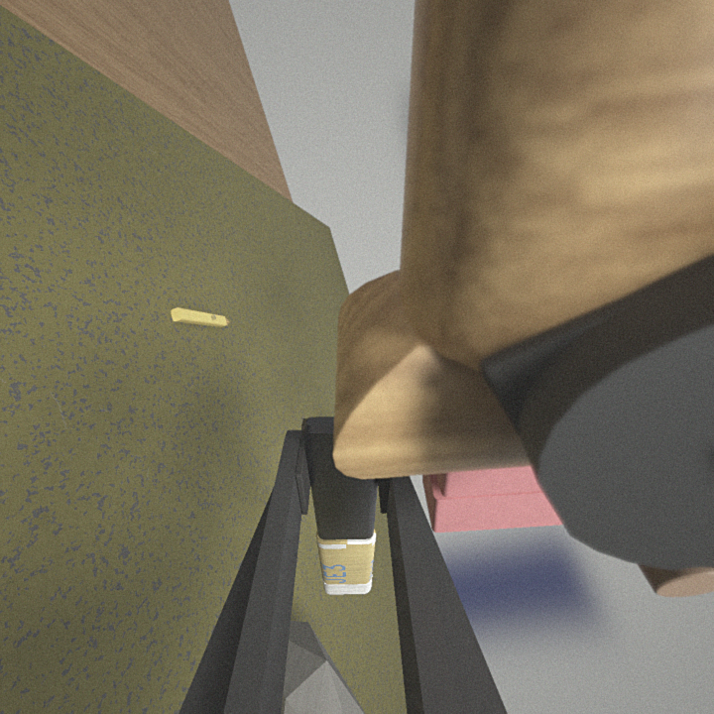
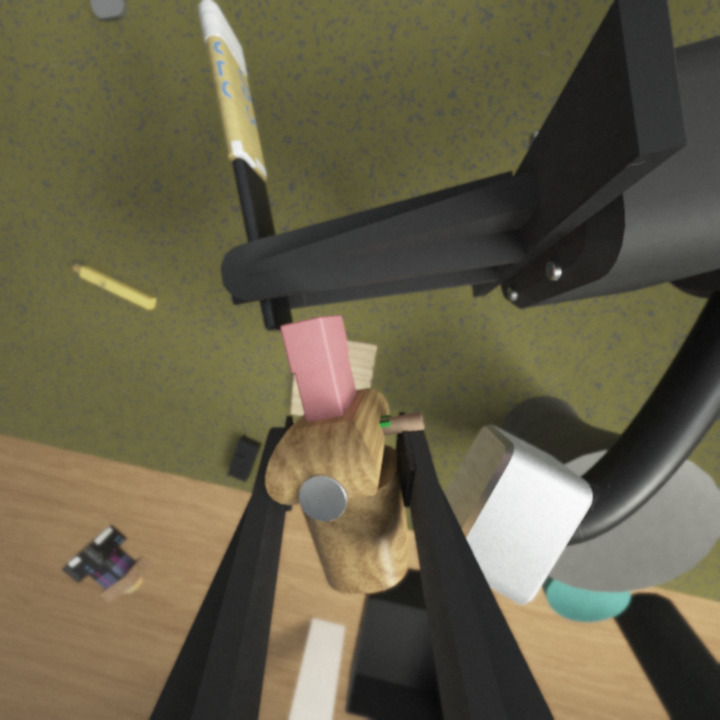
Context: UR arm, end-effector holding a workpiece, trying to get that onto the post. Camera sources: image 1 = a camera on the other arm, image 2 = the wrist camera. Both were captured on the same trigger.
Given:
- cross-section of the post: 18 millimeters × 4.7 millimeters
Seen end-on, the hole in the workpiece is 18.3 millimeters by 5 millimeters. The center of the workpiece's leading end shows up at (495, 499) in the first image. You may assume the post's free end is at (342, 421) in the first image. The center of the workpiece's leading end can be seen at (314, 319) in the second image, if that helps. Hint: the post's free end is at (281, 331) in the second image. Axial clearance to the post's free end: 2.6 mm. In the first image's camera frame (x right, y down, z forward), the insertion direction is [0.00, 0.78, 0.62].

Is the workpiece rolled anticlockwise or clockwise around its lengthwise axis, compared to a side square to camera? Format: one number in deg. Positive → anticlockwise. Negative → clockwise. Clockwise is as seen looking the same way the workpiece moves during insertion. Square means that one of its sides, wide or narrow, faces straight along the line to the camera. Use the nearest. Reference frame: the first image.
33

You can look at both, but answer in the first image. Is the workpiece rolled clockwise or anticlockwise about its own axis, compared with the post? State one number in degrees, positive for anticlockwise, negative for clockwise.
0

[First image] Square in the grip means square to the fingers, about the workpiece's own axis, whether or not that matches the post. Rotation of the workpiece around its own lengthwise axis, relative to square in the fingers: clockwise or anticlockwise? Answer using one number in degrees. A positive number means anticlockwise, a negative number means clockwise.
10

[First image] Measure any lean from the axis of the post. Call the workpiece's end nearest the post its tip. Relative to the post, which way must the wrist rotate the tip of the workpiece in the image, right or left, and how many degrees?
Left, 7 degrees

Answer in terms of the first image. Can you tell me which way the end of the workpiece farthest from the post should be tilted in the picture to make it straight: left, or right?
Right

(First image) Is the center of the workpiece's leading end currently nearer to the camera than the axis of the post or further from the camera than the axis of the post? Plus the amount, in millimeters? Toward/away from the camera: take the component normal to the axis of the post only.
10.9 mm nearer

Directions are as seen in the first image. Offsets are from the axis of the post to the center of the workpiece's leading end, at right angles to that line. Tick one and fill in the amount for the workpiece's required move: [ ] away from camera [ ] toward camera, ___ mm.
Away from camera, 10.9 mm
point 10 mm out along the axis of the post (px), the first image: (341, 387)
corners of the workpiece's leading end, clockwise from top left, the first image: (421, 478), (552, 468), (583, 524), (432, 533)
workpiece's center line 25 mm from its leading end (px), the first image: (527, 393)
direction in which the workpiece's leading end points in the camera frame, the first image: [0.12, 0.78, 0.62]
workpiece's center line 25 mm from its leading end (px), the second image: (336, 415)
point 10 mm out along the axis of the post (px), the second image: (286, 360)
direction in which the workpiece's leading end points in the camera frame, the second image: [-0.21, -0.97, -0.11]
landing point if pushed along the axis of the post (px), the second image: (312, 309)
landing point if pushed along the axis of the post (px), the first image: (491, 506)

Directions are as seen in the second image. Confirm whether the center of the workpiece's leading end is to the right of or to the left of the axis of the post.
right

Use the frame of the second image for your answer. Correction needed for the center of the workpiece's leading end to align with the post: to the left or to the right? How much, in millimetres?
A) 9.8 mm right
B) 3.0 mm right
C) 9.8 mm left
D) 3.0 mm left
C
